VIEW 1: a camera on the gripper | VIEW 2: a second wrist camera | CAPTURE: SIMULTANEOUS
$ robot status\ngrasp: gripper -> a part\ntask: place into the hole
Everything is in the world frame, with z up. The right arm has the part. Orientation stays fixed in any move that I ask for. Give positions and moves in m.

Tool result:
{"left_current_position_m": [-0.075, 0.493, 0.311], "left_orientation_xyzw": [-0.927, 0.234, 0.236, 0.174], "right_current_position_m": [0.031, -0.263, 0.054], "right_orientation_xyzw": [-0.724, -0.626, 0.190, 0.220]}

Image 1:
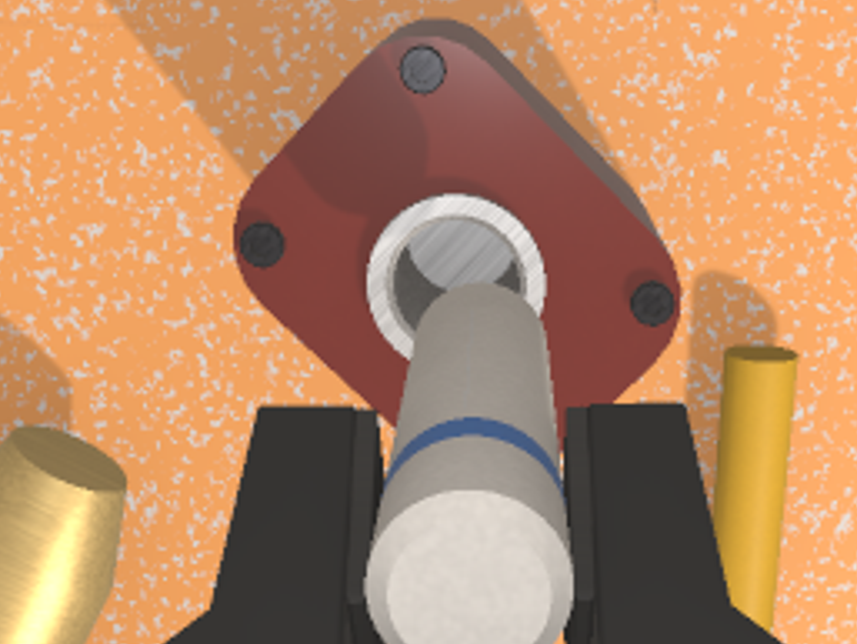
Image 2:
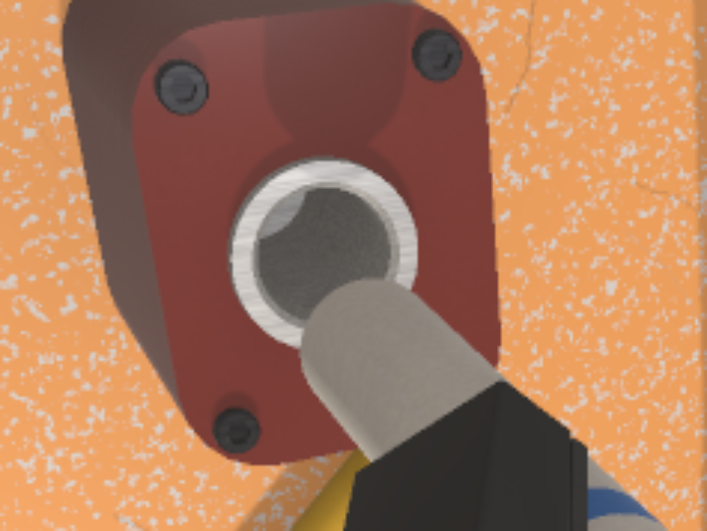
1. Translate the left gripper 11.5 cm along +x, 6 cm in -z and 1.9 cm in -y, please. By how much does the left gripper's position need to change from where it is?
[0.115, -0.019, -0.060]
